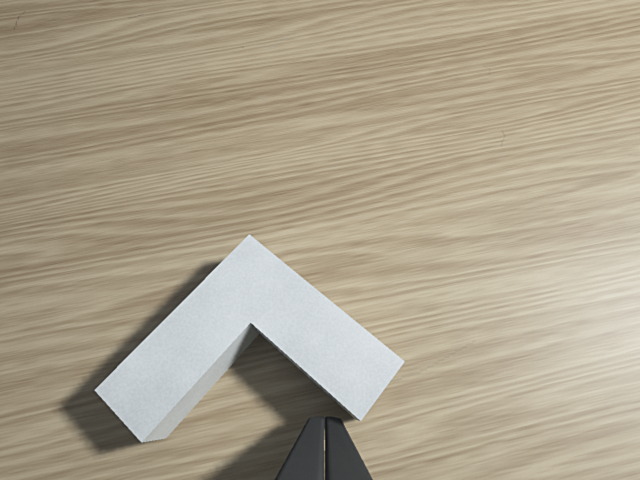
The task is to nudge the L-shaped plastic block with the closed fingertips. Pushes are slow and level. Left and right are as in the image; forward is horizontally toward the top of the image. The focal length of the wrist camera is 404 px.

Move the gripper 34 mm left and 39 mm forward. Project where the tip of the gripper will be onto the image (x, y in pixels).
(236, 312)

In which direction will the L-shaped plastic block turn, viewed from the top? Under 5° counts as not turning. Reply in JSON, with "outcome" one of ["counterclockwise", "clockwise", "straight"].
{"outcome": "straight"}

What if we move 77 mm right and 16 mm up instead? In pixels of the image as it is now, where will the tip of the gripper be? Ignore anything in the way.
(575, 424)

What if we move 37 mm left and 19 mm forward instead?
(222, 366)

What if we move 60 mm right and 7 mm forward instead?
(493, 400)
